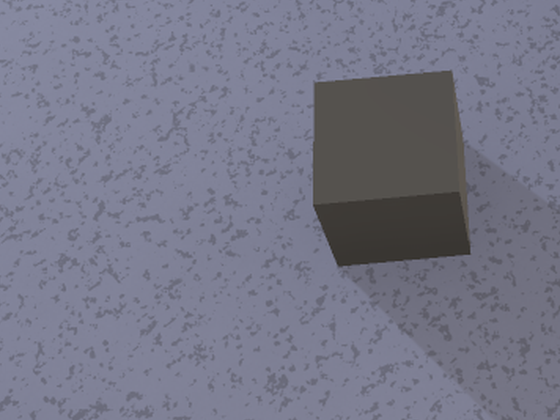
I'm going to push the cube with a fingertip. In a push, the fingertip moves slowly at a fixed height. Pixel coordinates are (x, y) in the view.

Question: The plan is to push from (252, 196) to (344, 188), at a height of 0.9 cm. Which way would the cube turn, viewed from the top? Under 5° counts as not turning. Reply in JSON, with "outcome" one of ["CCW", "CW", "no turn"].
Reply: {"outcome": "no turn"}

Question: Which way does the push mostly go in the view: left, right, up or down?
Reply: right
